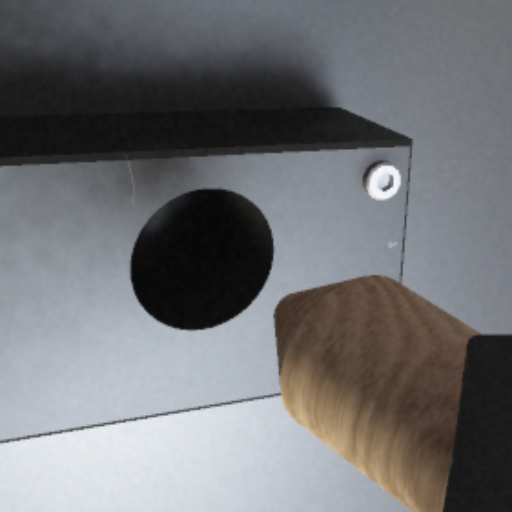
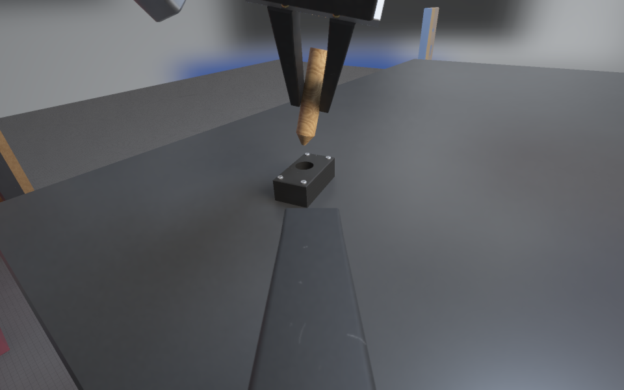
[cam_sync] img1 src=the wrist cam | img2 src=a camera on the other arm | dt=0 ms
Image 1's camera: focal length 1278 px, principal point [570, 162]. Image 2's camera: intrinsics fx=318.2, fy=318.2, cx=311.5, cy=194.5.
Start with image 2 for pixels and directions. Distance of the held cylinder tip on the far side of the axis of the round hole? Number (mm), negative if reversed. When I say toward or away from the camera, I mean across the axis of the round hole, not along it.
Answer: 2
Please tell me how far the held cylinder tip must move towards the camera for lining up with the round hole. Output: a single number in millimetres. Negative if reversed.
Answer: 2
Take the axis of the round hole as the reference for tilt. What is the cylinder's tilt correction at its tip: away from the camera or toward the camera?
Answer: The tip needs 7° away from the camera.
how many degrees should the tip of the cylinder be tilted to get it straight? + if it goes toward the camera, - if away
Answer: -7°
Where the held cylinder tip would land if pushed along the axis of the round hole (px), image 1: [216, 254]
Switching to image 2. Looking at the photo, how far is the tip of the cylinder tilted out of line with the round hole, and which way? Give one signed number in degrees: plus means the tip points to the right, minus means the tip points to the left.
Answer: -13°
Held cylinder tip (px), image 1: [289, 310]
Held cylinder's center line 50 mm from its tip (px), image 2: [312, 95]
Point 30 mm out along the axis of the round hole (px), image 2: [302, 138]
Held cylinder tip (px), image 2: [303, 144]
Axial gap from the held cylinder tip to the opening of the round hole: 23 mm
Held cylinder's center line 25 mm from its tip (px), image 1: [427, 406]
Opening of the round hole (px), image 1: [204, 260]
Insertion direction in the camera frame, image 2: [0.04, 0.85, 0.52]
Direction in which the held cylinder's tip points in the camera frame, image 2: [-0.18, 0.90, 0.39]
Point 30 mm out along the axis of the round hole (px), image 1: [302, 336]
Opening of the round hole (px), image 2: [304, 165]
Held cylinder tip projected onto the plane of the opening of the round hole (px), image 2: [304, 164]
